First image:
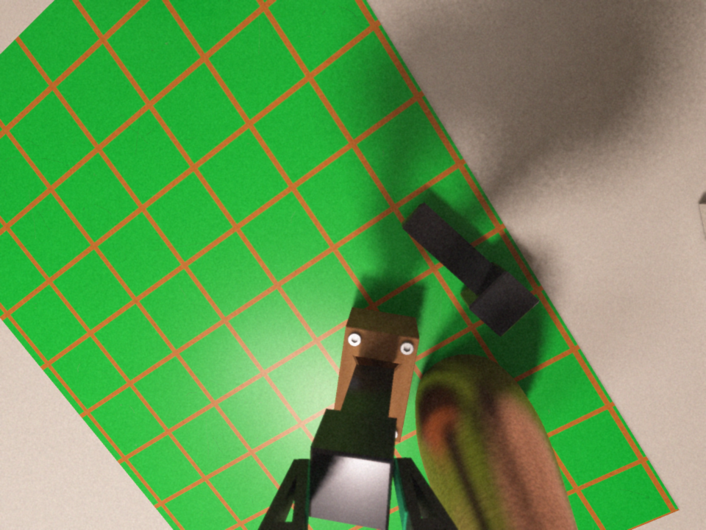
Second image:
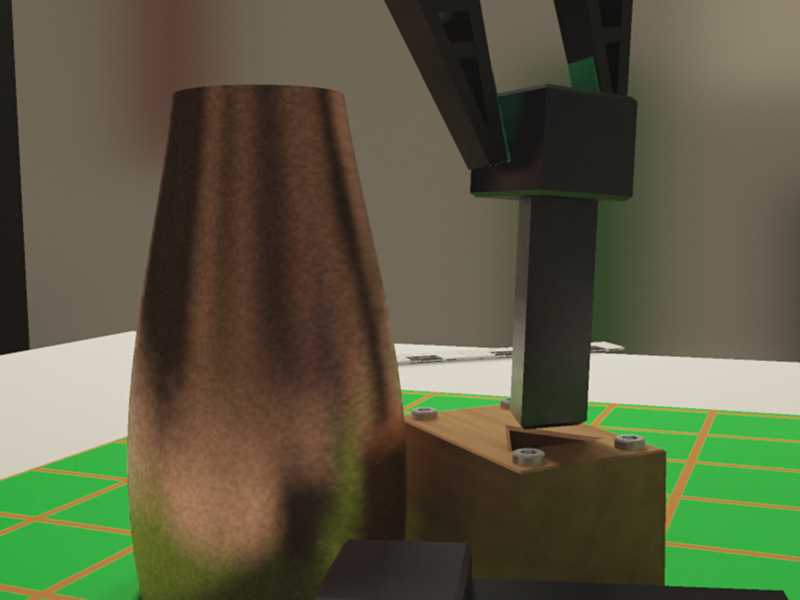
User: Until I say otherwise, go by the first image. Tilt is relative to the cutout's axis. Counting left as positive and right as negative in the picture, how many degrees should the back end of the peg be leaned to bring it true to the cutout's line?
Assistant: -4°
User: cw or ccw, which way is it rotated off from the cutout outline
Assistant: ccw
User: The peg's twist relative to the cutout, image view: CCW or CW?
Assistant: CCW
